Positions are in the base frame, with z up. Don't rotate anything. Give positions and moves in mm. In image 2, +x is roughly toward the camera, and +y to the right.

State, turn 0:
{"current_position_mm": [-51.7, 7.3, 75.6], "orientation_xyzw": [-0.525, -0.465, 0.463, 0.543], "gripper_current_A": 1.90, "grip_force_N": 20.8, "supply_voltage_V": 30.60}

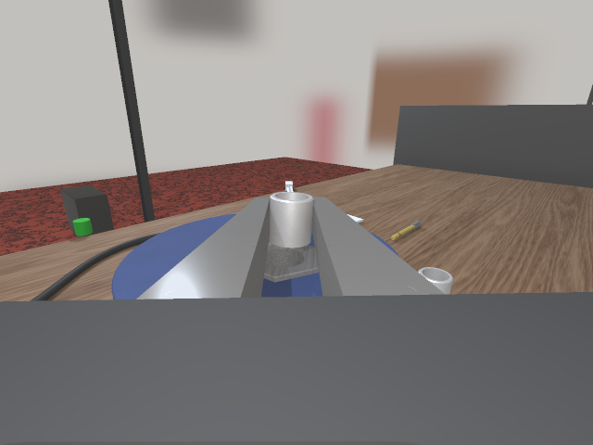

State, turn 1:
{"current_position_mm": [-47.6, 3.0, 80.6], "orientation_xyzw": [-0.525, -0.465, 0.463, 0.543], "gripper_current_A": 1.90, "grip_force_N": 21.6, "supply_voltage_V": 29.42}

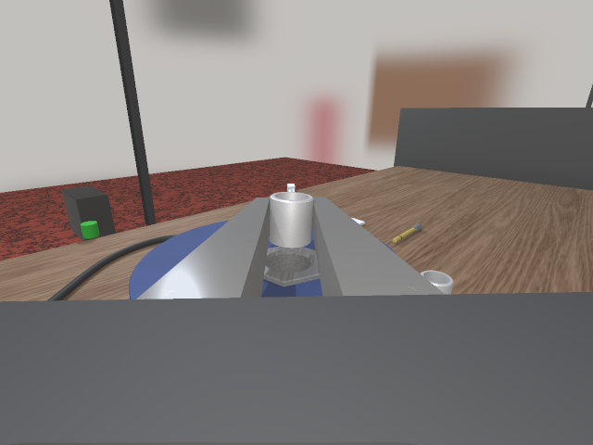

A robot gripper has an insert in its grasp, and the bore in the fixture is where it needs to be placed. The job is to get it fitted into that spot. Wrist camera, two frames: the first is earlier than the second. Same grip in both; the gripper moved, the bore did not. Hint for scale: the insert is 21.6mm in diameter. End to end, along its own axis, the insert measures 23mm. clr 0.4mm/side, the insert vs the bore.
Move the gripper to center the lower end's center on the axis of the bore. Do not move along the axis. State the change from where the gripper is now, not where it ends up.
[7.9, -1.5, 0.0]
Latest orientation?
[-0.525, -0.465, 0.463, 0.543]
